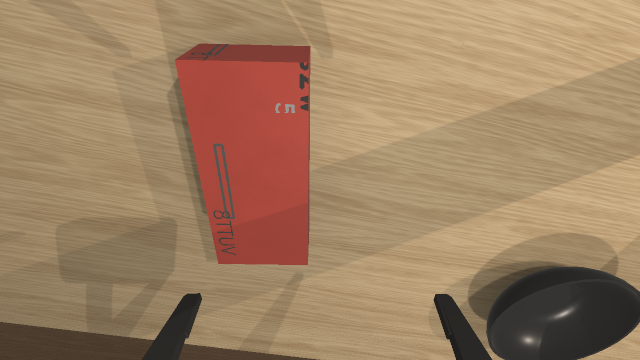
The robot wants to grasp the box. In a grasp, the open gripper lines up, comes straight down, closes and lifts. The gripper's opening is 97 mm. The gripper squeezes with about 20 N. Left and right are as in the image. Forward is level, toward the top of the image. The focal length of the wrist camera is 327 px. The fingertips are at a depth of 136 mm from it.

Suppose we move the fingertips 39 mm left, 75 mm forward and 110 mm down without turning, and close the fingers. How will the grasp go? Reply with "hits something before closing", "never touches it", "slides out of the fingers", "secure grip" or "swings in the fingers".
secure grip

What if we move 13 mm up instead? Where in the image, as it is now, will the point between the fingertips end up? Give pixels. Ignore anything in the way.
[317, 324]

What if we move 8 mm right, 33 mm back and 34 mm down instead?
[332, 281]

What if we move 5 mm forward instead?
[318, 289]

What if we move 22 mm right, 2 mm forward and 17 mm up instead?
[376, 330]

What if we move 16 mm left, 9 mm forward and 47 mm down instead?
[288, 209]

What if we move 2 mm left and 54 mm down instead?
[314, 213]
